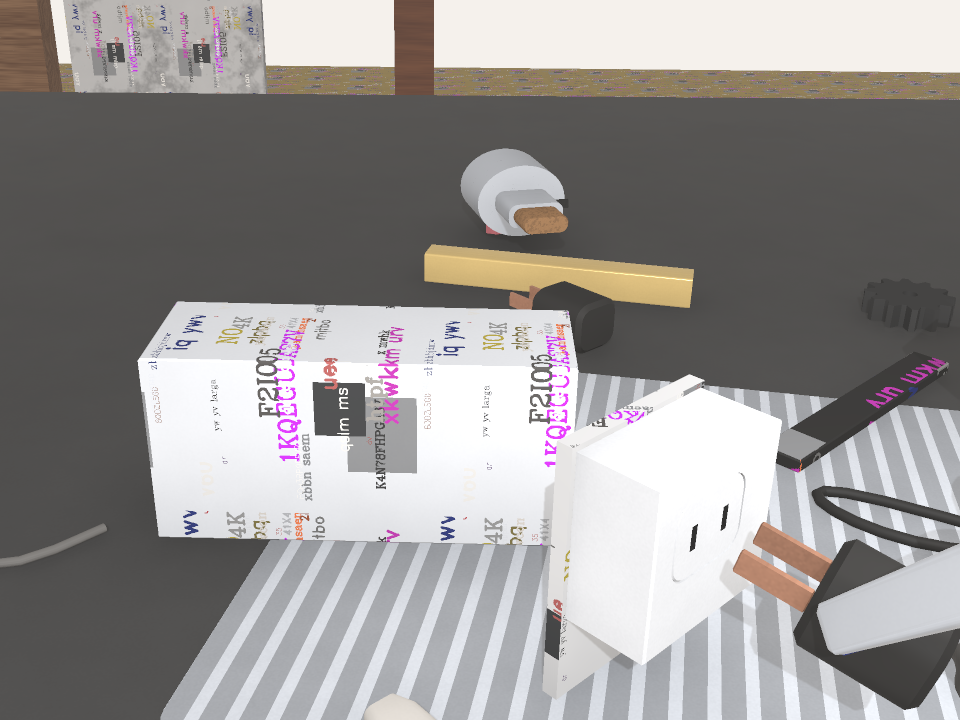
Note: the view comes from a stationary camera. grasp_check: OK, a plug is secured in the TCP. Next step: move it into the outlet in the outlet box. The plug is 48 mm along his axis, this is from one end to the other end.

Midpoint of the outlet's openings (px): (709, 527)
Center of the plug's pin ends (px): (747, 545)
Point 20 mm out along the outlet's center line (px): (783, 564)
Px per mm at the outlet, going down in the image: 4.2
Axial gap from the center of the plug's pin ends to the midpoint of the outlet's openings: 9 mm
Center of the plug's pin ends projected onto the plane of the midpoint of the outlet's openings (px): (713, 528)
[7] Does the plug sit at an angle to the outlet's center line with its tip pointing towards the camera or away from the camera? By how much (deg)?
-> 19° towards
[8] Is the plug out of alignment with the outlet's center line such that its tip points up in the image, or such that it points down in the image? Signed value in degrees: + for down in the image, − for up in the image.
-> -4
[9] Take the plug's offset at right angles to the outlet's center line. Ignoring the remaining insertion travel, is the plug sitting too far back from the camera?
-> Yes.
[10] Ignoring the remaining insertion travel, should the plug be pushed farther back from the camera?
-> No.
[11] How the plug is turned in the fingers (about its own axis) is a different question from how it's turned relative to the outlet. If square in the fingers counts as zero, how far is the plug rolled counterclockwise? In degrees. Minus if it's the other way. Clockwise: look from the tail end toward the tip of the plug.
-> 22
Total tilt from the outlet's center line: 19°
